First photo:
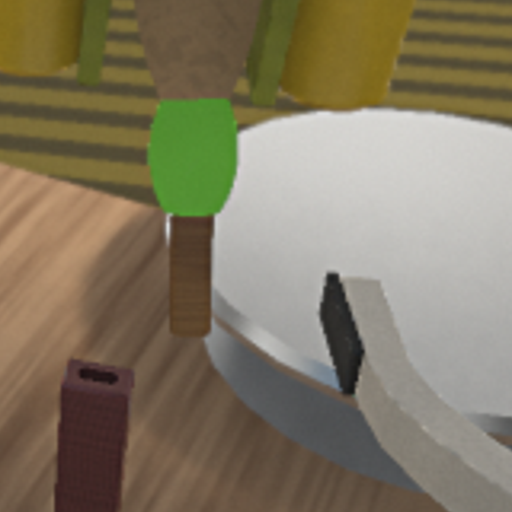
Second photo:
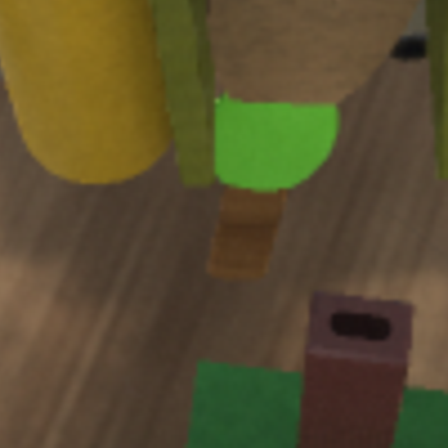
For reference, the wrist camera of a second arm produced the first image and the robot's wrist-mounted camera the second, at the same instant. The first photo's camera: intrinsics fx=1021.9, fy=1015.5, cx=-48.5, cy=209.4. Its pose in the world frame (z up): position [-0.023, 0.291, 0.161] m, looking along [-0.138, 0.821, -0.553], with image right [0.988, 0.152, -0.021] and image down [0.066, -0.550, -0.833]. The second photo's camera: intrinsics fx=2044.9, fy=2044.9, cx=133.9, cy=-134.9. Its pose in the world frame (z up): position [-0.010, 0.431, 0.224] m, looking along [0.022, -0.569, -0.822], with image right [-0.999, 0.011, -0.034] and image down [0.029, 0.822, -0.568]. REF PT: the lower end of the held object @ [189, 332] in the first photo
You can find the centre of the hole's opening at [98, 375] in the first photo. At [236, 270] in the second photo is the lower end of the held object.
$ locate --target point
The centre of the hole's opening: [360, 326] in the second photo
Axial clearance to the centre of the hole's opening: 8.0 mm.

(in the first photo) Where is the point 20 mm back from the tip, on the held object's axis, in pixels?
[193, 164]
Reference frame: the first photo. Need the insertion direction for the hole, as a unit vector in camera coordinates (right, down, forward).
[0.02, 0.83, 0.55]
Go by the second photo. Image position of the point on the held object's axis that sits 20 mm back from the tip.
[268, 141]
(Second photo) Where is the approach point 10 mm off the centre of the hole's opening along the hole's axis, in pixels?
[368, 269]
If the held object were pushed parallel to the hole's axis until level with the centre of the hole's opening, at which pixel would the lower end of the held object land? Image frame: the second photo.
[235, 315]
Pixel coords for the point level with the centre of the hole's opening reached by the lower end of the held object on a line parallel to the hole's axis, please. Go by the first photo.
[181, 389]
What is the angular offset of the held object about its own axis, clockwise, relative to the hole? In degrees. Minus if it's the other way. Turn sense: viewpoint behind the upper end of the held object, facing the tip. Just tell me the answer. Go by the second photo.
-7
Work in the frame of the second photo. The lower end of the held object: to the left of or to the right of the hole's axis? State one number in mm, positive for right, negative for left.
-9.0
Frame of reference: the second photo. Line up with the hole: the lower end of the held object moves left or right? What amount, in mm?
9.0 mm right
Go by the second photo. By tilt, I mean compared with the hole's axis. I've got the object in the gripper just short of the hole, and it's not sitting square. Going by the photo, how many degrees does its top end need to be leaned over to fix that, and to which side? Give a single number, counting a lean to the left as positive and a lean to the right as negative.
5°
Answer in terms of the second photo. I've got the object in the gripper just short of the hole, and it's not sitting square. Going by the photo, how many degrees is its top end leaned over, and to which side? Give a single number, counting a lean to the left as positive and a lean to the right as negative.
-5°
